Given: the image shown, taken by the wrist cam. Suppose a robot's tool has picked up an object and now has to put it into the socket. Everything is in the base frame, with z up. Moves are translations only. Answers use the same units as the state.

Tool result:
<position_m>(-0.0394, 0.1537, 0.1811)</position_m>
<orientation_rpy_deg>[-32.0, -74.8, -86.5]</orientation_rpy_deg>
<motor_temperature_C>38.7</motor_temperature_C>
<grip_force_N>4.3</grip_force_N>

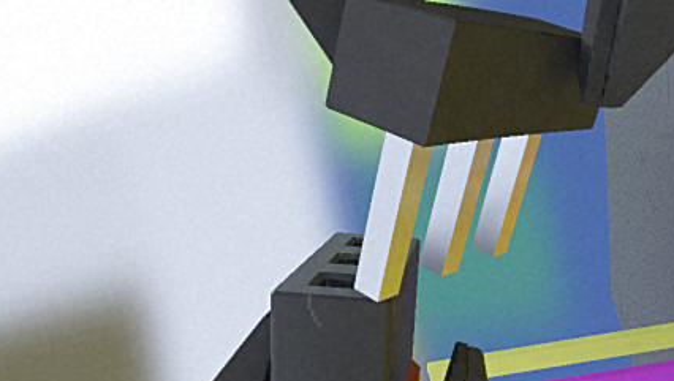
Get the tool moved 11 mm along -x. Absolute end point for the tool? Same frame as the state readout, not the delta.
(-0.0504, 0.1537, 0.1811)
